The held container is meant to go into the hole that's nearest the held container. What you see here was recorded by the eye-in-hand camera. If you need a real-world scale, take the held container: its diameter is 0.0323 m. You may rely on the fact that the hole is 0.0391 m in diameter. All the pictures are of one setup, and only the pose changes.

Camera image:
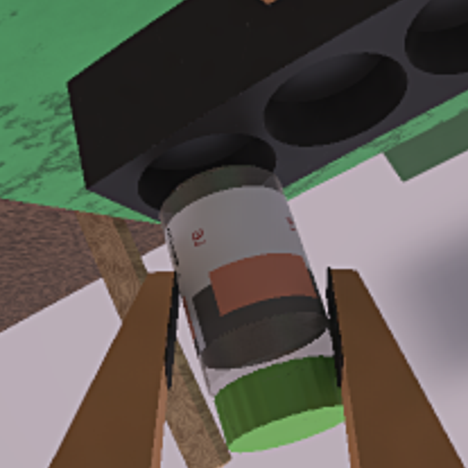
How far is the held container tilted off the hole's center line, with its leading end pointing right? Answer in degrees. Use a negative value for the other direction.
-1
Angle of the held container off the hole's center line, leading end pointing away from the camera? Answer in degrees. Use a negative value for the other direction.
0
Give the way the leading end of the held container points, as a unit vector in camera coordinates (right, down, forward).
[-0.28, -0.88, 0.38]

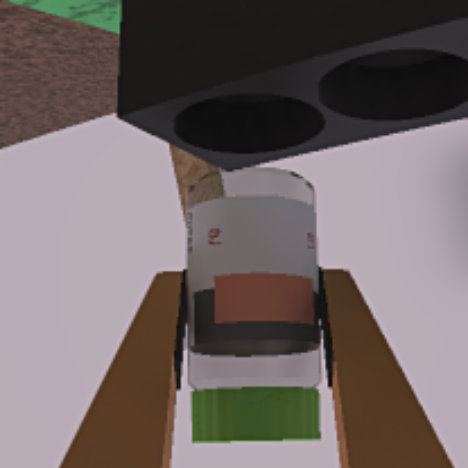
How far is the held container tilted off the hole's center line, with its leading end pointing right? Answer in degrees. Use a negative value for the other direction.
0
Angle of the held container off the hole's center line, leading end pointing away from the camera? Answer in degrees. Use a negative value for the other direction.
0
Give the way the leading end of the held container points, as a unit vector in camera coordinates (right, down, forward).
[-0.02, -0.98, 0.21]

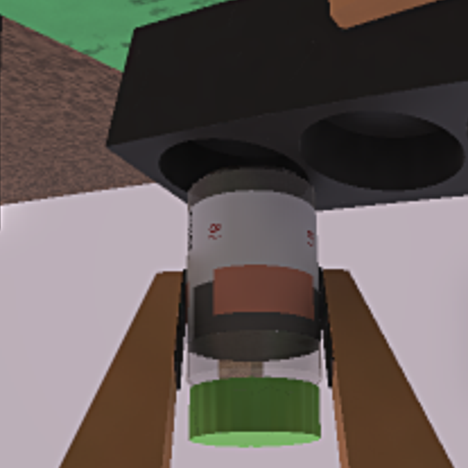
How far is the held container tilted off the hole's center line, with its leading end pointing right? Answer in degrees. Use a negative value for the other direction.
-8
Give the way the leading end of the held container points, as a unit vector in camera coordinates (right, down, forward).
[-0.01, -0.95, 0.31]

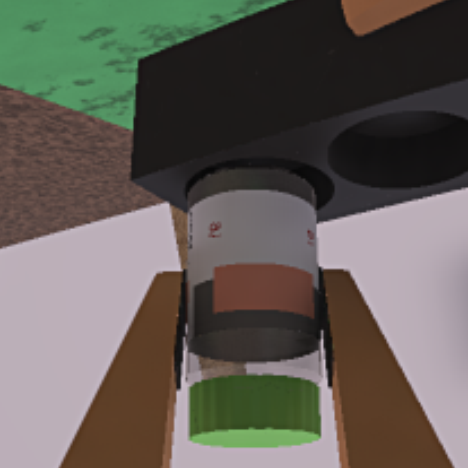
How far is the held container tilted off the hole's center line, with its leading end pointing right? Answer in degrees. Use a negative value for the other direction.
0
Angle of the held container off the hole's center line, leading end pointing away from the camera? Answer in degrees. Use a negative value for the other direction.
0
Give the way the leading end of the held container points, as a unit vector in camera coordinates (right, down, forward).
[-0.01, -0.94, 0.34]
